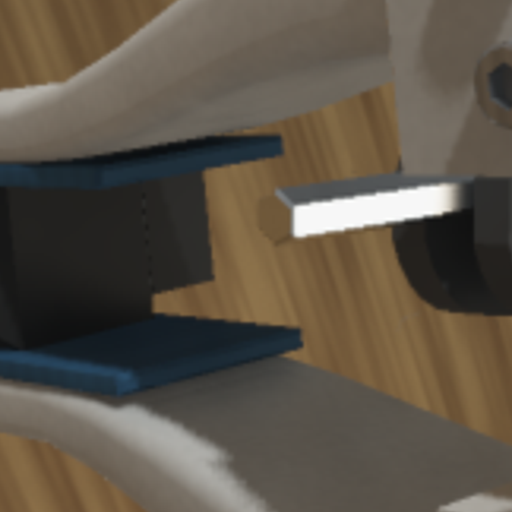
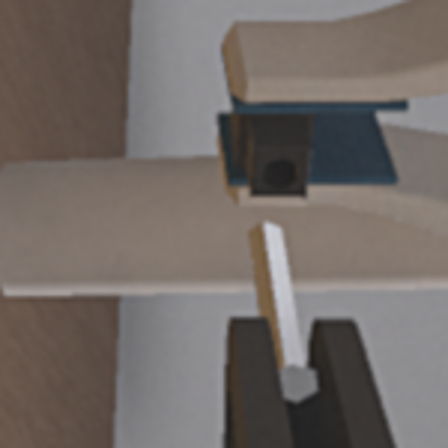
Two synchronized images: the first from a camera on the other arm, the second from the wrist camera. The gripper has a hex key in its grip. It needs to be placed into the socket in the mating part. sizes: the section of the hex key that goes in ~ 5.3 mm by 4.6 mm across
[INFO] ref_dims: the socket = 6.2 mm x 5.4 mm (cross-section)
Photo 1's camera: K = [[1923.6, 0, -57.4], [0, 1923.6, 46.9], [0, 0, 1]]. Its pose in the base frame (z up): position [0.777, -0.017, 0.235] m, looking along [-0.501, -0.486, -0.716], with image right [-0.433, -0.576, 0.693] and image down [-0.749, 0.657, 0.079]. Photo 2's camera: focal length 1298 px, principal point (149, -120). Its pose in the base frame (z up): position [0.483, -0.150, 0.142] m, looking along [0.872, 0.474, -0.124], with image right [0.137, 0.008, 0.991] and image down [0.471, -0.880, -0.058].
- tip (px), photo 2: (264, 235)
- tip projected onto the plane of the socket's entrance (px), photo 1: (142, 246)
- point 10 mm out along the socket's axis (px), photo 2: (287, 218)
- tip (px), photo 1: (273, 217)
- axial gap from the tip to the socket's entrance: 16.5 mm
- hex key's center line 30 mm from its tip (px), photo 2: (289, 400)
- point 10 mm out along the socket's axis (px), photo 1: (255, 202)
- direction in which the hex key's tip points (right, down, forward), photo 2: [-0.02, -0.40, 0.92]
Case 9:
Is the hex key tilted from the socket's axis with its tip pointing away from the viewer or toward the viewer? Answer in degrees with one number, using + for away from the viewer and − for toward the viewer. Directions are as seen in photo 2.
+2
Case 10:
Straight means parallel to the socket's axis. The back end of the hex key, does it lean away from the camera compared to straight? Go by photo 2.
No
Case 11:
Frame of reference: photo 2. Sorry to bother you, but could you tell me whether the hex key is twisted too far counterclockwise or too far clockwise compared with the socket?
Counterclockwise
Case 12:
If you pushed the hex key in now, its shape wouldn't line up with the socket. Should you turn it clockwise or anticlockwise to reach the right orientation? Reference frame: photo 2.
Turn it clockwise.
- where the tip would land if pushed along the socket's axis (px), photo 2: (255, 160)
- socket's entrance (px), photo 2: (281, 174)
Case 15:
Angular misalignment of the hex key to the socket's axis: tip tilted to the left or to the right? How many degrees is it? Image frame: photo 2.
left, 1°
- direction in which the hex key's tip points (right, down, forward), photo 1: [-0.79, 0.05, -0.61]
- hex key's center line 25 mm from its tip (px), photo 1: (448, 191)
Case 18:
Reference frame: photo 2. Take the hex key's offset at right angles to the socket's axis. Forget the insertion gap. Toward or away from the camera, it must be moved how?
Away from the camera
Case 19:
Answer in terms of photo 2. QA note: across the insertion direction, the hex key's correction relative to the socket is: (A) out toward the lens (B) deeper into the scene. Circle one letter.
B
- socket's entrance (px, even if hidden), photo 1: (173, 219)
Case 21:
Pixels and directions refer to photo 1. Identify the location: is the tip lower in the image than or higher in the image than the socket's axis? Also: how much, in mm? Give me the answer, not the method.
lower, 1.7 mm
